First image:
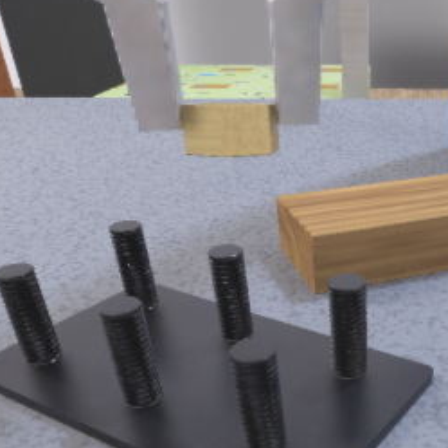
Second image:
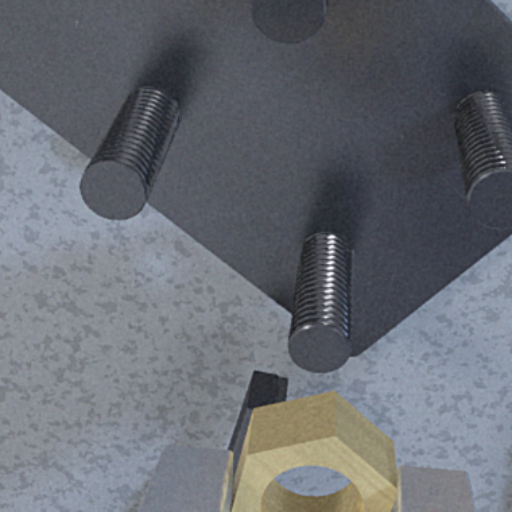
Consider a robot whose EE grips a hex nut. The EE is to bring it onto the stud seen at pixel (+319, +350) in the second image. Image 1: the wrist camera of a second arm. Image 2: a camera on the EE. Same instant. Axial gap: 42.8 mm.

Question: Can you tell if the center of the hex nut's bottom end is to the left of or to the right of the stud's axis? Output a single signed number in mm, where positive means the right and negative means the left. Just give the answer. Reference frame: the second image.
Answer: 0.5
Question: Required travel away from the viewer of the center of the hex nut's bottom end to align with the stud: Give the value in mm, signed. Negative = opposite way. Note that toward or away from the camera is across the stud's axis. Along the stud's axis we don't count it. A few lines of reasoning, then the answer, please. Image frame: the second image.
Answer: The second image: leading end at [313, 457], stud at [319, 350]
The first image: leading end at [234, 152], stud at [252, 348]
Let g be the gap along the axis, d the offset away from the second image's camera, and s the offset to the right in the second image
s ≈ 0.5 mm
In the second image it looks 14.2 mm out along the axis: 0.63 g + 0.77 d = 14.2
In the first image it looks 45.3 mm out along the axis: 0.86 g - 0.51 d - 0.03 s = 45.3
Solving: g = 42.8 mm, d = -16.6 mm
Final answer: 16.6
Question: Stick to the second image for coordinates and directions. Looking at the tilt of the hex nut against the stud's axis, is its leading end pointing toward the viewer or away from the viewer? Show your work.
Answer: If it were straight, the hex nut would be seen about 45° from end-on
It's seen about 37° from end-on
Its tail end leans 45 - 37 = 8° toward the viewer, so its leading end points away from the viewer
Final answer: away
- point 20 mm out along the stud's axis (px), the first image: [243, 274]
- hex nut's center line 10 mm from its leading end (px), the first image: [230, 105]
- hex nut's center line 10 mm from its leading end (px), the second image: [311, 506]
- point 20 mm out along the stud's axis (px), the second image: [312, 428]
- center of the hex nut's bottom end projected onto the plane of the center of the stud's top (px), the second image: [328, 276]
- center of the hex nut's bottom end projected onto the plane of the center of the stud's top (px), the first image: [254, 316]
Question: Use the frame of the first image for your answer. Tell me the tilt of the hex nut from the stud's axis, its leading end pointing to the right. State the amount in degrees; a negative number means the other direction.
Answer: -2
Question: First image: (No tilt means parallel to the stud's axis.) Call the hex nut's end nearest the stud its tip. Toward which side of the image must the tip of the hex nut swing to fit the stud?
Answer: Right
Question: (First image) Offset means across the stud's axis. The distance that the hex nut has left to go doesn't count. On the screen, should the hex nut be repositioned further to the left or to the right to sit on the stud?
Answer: It should be repositioned further to the left.
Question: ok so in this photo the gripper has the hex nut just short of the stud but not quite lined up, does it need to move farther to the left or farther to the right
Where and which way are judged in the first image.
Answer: farther to the left
